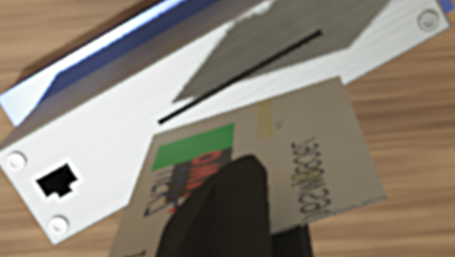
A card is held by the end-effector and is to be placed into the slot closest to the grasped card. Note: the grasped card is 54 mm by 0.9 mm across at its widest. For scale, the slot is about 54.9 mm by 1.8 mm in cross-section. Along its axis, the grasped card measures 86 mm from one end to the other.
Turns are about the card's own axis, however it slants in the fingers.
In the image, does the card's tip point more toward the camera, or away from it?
away
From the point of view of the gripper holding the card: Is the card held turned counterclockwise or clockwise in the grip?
clockwise
